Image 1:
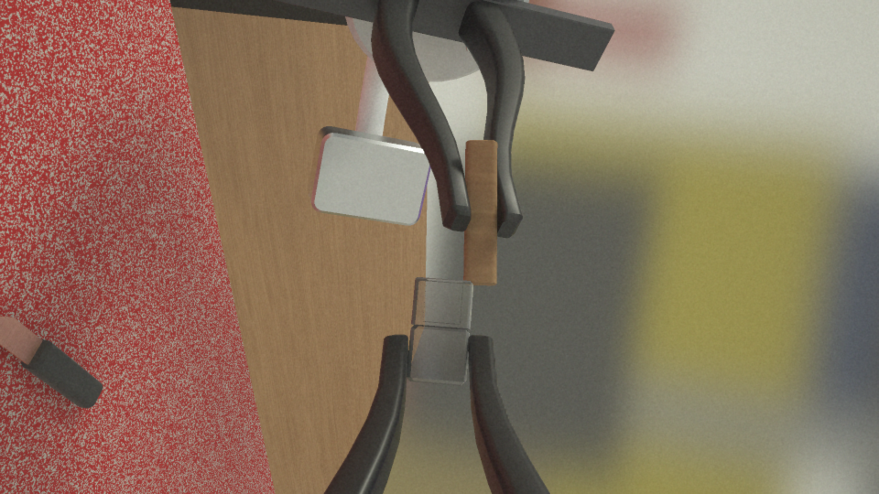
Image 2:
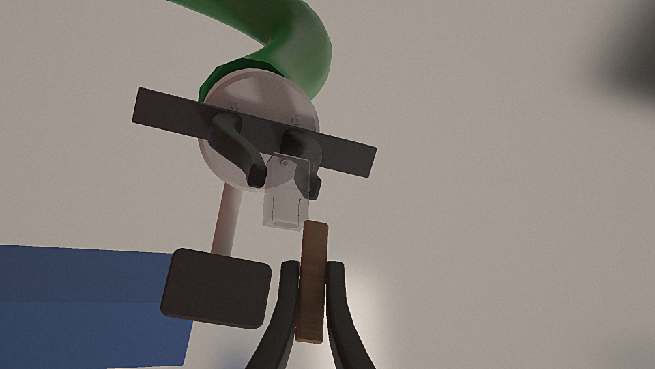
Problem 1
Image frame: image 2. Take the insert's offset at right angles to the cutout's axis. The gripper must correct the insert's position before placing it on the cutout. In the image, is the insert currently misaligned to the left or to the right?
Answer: To the right
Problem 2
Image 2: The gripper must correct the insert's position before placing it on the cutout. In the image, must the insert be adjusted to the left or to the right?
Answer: To the left
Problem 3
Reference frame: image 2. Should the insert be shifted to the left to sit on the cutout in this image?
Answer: Yes
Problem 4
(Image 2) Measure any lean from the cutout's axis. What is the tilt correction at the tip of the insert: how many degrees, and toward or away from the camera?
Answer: 4° toward the camera
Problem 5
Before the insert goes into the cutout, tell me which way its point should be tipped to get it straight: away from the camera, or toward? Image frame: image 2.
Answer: Toward
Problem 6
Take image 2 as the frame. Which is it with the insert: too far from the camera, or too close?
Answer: Too close to the camera, 3.3 mm.
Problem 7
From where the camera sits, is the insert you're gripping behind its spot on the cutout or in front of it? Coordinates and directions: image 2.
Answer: In front
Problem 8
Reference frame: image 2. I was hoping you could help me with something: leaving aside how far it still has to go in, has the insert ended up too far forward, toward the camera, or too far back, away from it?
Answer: forward
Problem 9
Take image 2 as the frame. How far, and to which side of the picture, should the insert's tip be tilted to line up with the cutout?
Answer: 3° to the left
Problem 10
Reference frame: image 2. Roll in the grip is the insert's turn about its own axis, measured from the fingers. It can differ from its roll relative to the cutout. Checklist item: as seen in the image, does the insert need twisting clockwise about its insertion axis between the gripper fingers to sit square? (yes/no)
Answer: No
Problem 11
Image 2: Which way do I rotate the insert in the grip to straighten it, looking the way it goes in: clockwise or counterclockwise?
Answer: counterclockwise
